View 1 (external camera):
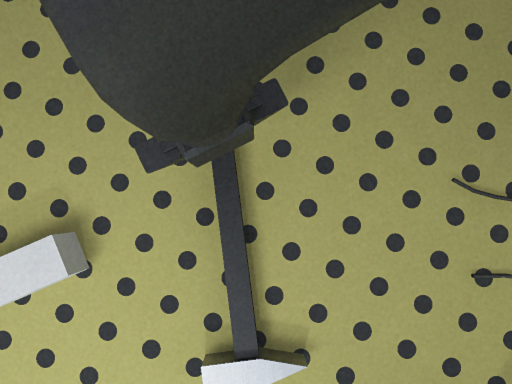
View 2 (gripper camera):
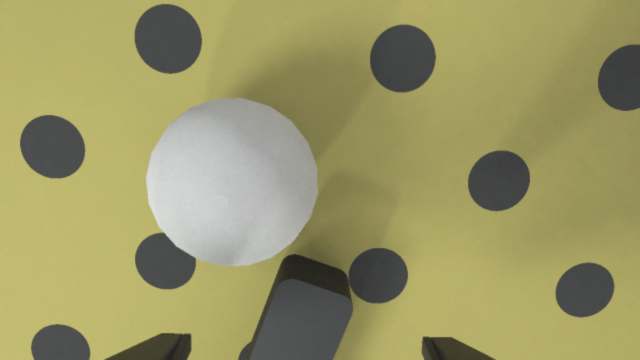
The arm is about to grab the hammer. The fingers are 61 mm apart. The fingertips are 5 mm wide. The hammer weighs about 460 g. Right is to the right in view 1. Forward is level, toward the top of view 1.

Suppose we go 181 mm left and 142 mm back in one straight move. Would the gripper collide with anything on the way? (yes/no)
yes
